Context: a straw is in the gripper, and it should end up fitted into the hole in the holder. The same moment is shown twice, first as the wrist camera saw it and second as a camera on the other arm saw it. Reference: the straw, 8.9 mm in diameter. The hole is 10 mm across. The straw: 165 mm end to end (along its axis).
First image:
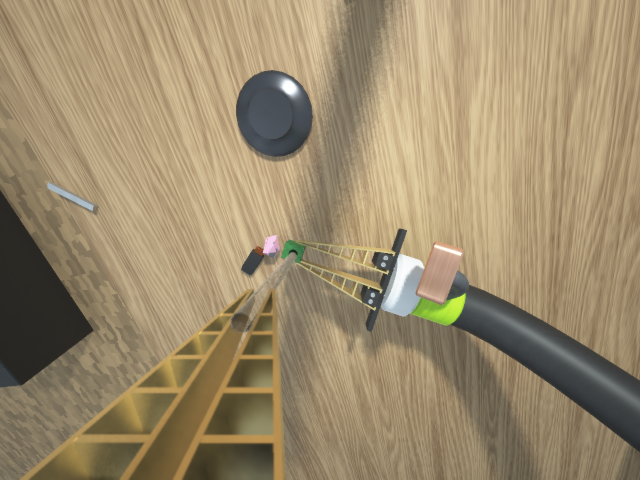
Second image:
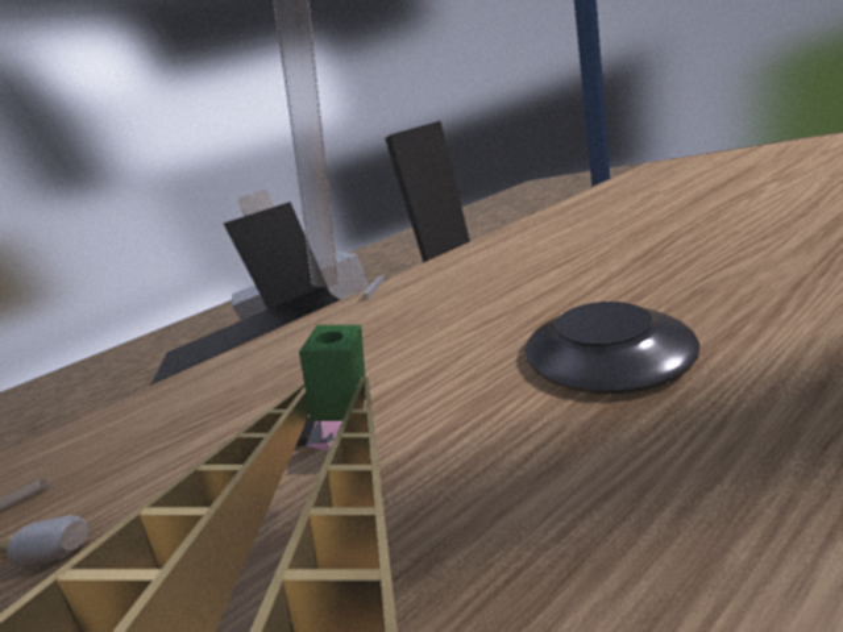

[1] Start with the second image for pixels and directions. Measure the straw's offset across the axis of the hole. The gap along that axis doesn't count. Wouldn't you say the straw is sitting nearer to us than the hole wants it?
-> Yes
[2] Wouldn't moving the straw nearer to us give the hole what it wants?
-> No
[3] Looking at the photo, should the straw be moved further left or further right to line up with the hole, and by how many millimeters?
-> Further left, 0.8 mm
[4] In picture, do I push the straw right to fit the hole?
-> No
